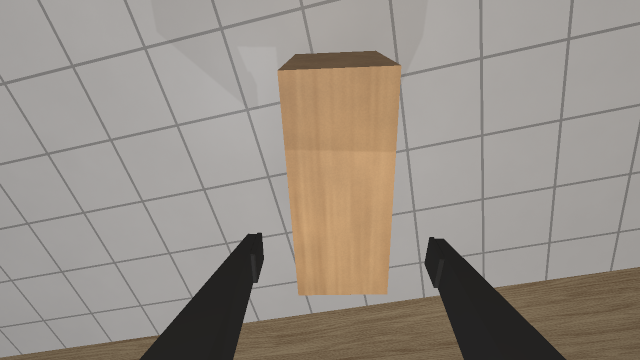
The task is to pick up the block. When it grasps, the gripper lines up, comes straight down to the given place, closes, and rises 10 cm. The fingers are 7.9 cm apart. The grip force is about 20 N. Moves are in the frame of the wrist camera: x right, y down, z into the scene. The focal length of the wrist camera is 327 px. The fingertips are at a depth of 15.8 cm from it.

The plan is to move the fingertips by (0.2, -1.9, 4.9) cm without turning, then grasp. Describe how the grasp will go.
It's held firmly, and lifts cleanly.
